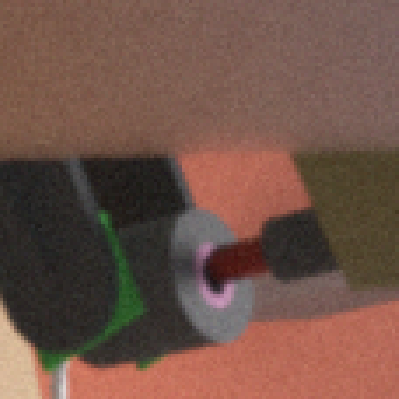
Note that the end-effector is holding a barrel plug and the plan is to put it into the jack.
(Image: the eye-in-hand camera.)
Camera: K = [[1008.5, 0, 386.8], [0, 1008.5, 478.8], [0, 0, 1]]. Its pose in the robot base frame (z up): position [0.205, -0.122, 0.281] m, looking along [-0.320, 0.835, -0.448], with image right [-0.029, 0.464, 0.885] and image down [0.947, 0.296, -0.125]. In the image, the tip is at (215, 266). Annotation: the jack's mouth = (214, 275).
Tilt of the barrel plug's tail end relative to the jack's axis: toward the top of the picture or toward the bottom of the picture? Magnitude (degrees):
0 deg
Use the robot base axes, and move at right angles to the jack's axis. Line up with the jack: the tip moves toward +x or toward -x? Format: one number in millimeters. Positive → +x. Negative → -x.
+0.1
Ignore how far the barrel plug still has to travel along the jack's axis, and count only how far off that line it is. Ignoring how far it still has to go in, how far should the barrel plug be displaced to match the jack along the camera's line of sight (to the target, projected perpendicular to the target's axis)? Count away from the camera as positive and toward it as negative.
+1.6 mm
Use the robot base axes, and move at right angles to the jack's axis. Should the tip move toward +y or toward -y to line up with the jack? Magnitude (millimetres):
+y, 2.0 mm
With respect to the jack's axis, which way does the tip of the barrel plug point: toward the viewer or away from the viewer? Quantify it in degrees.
0 deg
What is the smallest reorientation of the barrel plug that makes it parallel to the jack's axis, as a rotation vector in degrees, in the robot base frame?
[0, 0, 0]
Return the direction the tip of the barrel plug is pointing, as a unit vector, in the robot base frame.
[-0.01, 0.00, -1.00]
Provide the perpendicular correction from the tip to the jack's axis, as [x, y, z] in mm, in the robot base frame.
[0.1, 2.0, 0.0]
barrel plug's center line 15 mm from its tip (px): (303, 244)
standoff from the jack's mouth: 1.7 mm
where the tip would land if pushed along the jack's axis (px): (205, 269)
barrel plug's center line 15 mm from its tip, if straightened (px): (303, 244)
